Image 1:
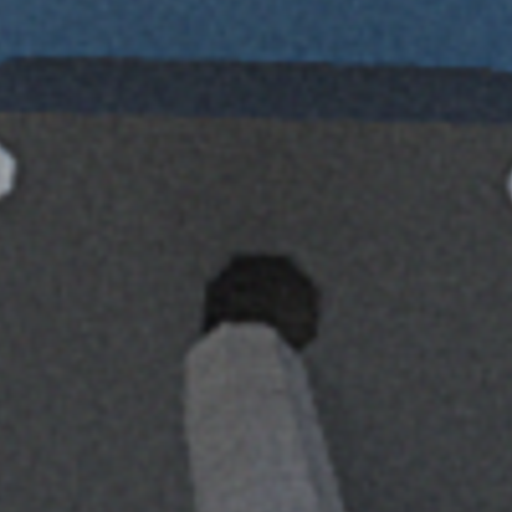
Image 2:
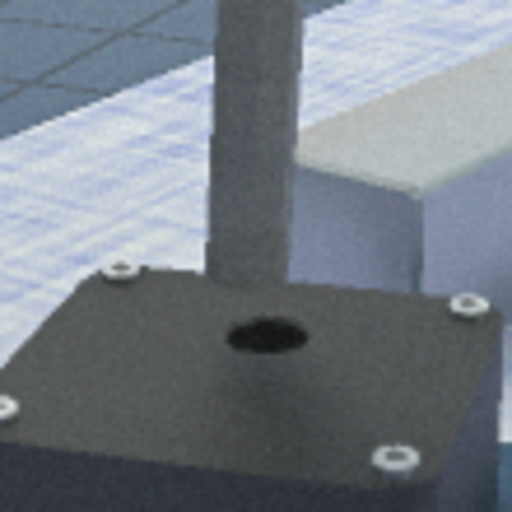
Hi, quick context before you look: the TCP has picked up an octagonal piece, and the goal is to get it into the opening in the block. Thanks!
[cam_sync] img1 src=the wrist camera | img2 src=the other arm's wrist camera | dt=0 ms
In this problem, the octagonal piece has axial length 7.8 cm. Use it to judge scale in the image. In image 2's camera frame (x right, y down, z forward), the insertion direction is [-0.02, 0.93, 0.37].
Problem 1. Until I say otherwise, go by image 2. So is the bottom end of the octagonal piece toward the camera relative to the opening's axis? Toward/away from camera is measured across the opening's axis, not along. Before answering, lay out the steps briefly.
Image 2: tip at (246, 274), opening at (267, 334)
Image 1: tip at (241, 379), opening at (261, 313)
Let g be the gap along the axis, d the offset away from image 2's camera, and s the offset to the right in image 2
s ≈ -2.6 mm
In image 2 it looks 8.2 mm out along the axis: 0.91 g + 0.42 d = 8.2
In image 1 it looks 6.0 mm out along the axis: 0.3 g - 0.93 d - 0.23 s = 6.0
Solving: g = 10.2 mm, d = -2.5 mm
Answer: Yes
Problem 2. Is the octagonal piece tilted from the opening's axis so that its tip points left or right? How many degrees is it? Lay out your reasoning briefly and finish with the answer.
Tip at (246, 274)
30 mm back along its center line: (257, 65)
If it were straight, that would be at (243, 63)
The difference has a component of 14.6 px right
At about 7.65 px/mm, that's 14.6 / 7.65 = 1.9 mm
Its tail end leans asin(1.9 / 30) = 4° that way, so its tip points left
Answer: 4° left
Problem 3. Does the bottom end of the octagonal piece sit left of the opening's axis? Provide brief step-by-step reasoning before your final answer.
Tip at (246, 274), opening at (267, 334)
Gap along the axis ≈ 10.2 mm
Pushed straight in, it lands at (248, 342)
Its miss has a component of 19.1 px left
Scale that way ≈ 7.21 px/mm
Offset = 19.1 / 7.21 = 2.6 mm
Answer: Yes
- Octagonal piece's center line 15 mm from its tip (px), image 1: (253, 437)
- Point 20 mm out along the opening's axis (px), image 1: (262, 381)
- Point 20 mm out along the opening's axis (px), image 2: (265, 200)
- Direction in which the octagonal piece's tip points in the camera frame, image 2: [-0.08, 0.92, 0.38]
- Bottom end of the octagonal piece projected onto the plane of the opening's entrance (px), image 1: (241, 345)
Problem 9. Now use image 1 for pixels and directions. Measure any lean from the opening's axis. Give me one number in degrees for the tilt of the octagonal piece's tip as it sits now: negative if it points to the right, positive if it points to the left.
+4°
